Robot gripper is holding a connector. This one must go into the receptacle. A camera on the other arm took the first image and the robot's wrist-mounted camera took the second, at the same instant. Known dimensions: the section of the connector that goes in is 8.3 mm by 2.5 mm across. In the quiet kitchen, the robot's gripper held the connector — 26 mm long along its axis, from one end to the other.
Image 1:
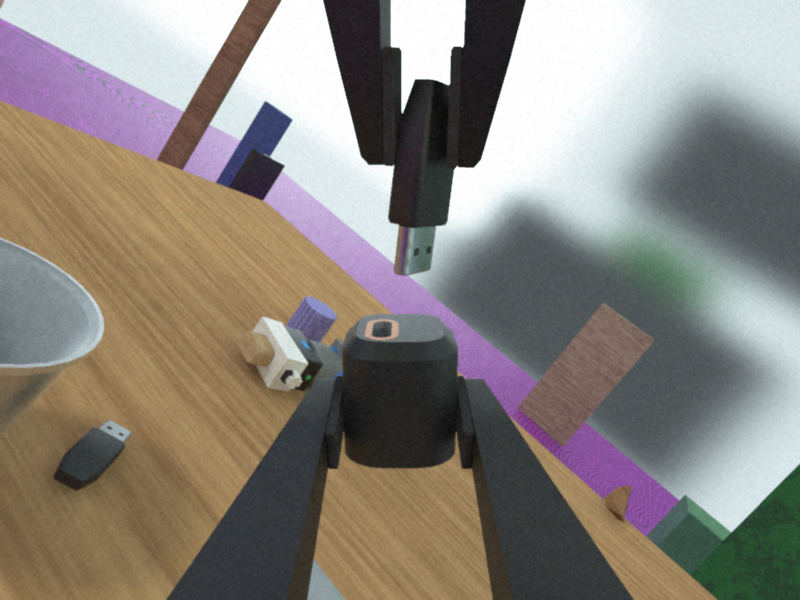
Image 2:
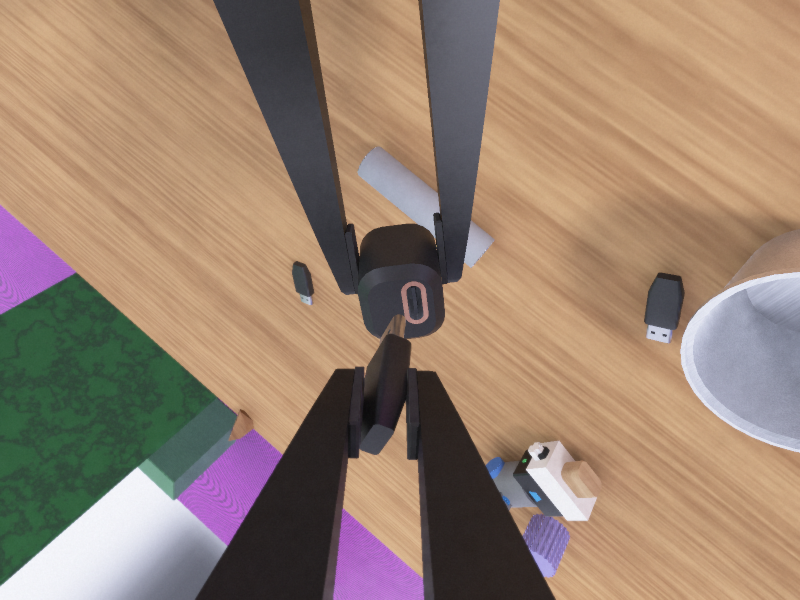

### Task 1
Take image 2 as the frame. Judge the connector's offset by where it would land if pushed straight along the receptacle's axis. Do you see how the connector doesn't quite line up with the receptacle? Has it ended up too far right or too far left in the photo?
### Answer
It's ended up too far left.
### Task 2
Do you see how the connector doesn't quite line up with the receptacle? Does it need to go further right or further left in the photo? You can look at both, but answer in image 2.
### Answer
It needs to go further right.
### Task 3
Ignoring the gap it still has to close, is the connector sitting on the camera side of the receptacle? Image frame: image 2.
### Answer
Yes
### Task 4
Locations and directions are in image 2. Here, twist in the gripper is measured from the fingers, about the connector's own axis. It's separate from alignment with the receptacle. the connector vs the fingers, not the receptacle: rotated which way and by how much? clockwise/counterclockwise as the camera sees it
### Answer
clockwise, 22.6°
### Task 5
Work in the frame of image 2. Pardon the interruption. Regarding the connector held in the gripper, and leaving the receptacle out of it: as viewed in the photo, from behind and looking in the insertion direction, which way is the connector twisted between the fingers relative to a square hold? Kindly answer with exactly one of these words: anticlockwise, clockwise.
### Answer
clockwise
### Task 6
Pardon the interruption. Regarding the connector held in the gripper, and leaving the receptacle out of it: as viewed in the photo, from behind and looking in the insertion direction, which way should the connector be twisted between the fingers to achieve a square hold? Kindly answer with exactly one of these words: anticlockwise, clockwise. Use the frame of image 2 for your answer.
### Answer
anticlockwise
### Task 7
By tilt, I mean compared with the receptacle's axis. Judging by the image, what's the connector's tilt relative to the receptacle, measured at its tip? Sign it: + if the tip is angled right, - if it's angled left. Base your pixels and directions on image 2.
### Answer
6.6°
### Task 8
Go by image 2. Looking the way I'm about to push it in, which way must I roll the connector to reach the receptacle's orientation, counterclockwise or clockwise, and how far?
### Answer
Counterclockwise, 31.9°.
